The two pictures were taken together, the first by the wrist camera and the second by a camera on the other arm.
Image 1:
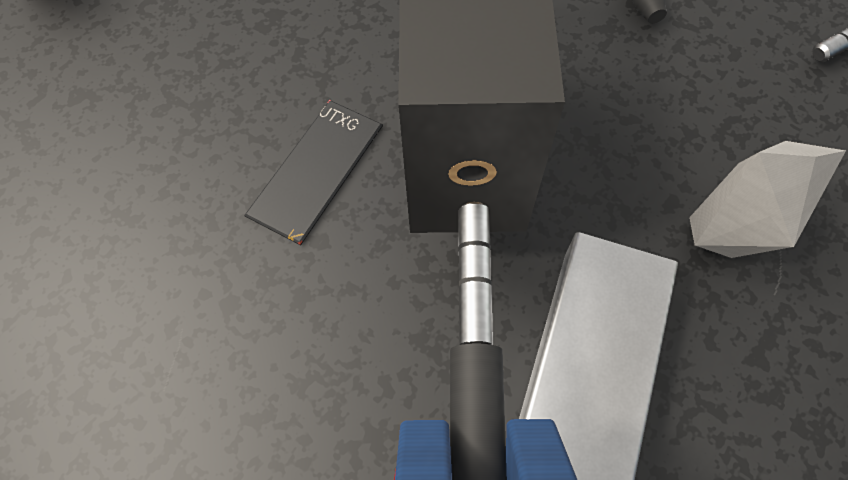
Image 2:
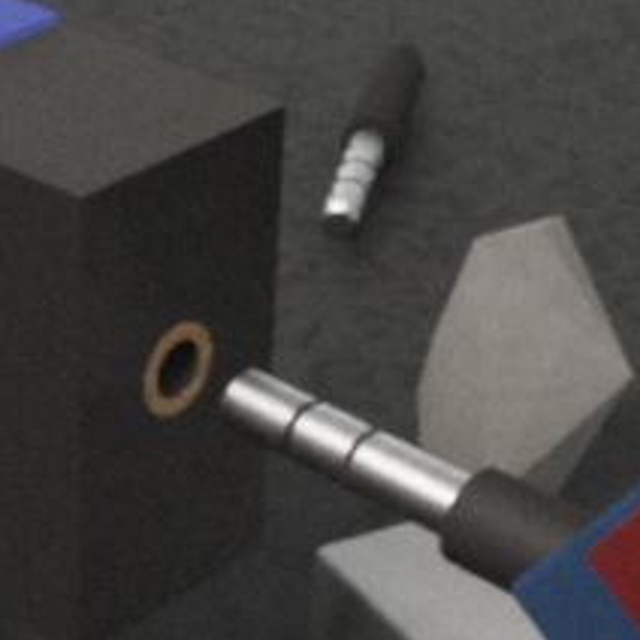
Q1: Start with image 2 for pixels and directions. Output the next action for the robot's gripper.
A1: It's lined up and straight, so push it straight in.
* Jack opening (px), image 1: [472, 173]
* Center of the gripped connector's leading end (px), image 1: [473, 206]
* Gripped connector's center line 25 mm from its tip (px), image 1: [475, 324]
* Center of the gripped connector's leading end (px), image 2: [236, 396]
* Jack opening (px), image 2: [177, 369]
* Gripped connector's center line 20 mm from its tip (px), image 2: [390, 473]
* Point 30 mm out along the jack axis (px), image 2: [411, 476]
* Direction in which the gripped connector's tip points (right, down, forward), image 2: [-0.67, -0.44, 0.59]
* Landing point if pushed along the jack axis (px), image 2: [177, 369]
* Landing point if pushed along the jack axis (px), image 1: [472, 173]
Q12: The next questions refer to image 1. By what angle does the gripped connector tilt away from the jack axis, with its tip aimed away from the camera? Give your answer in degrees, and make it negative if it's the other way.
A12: -1
